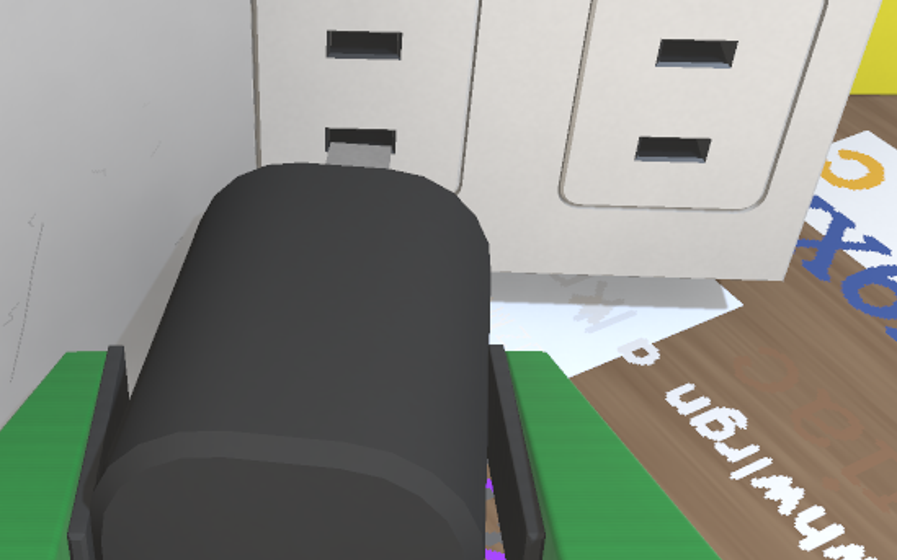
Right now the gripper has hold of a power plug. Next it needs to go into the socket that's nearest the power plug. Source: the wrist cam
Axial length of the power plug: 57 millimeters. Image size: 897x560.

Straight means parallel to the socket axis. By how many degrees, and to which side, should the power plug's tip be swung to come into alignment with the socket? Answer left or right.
5 degrees, left

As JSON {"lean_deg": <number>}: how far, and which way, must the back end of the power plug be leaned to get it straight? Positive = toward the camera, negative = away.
{"lean_deg": -9}

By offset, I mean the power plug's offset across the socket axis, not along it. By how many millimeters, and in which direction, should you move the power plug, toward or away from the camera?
4.1 mm toward the camera

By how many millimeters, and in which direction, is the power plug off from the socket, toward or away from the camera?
4.1 mm away from the camera

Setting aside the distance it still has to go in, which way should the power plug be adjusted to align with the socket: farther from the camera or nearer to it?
Nearer
